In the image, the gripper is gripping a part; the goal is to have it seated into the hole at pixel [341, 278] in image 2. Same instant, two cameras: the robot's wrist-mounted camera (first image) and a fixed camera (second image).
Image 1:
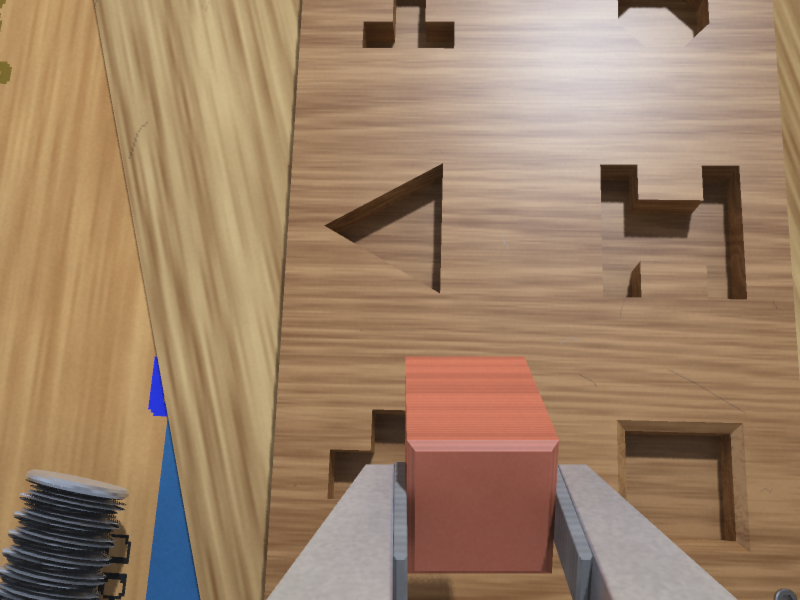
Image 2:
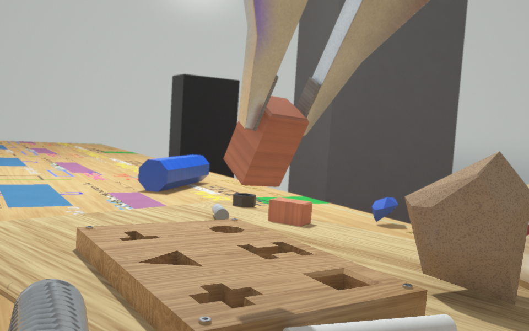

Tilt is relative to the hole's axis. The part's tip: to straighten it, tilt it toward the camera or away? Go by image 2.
Toward, by 21.4°.
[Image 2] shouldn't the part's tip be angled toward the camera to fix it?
yes
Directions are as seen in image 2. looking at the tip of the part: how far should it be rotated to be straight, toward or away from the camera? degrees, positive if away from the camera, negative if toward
-21.4°
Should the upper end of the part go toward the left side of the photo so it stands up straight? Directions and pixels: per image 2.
Yes
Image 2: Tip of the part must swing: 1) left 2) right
2
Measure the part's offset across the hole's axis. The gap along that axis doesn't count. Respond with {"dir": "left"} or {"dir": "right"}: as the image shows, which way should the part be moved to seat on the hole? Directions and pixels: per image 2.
{"dir": "right"}
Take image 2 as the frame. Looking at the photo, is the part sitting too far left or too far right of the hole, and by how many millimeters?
Too far left, 39 mm
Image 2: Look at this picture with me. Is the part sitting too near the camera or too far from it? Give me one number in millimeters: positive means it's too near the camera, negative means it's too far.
+18 mm
